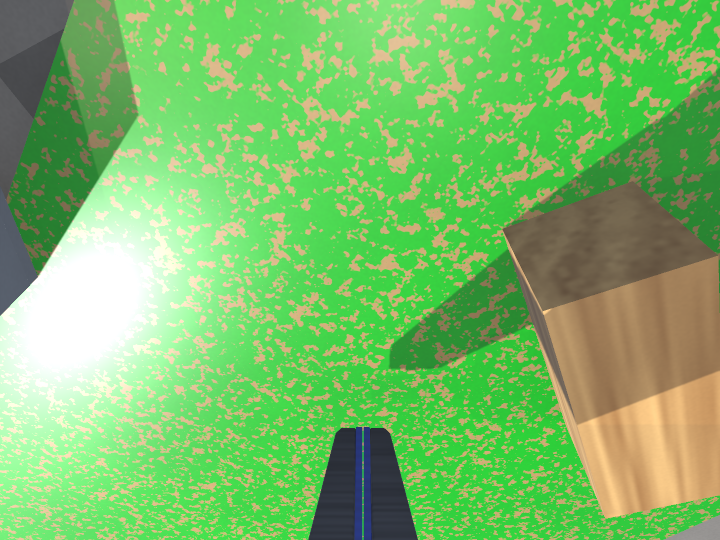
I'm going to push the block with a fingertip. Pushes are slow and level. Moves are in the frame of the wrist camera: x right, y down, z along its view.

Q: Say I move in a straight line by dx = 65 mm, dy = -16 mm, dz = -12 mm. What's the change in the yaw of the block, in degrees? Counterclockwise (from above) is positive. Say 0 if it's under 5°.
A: 38

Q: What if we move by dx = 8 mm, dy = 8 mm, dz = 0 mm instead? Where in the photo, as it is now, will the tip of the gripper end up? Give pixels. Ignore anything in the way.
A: (397, 468)

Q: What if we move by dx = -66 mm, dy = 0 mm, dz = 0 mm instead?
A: (90, 436)

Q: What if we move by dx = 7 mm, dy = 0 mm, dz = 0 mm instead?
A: (392, 436)
